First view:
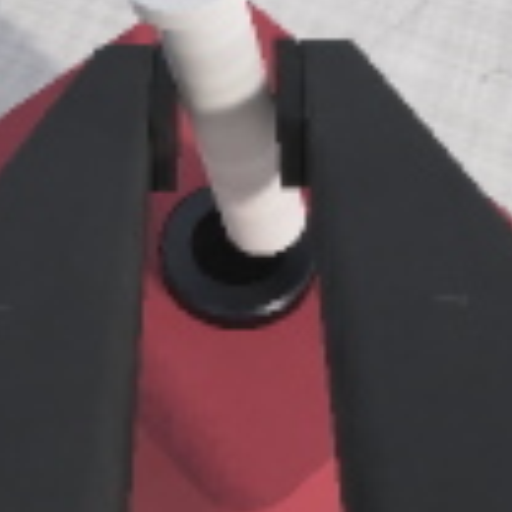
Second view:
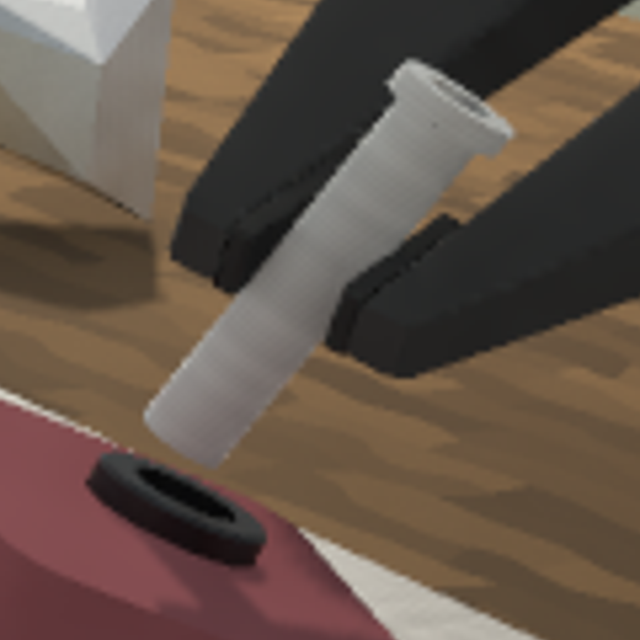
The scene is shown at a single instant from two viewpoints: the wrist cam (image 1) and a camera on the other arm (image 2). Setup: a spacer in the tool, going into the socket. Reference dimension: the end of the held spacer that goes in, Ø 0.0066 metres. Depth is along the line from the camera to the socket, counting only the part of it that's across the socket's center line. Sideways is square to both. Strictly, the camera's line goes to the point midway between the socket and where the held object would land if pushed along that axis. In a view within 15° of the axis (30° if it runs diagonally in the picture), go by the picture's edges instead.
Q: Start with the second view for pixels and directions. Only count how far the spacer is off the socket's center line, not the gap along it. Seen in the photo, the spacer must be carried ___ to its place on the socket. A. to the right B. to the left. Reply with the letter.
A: A
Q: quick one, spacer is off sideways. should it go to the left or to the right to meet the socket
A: to the right
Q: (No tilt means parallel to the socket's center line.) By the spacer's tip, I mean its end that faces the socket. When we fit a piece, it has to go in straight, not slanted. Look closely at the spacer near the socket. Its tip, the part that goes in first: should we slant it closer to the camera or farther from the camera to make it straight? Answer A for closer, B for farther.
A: A
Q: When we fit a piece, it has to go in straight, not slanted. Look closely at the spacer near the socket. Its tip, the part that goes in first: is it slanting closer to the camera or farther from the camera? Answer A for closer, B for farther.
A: B
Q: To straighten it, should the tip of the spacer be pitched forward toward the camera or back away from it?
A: The tip should be pitched forward toward the camera.
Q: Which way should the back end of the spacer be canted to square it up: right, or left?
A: It should be canted left.
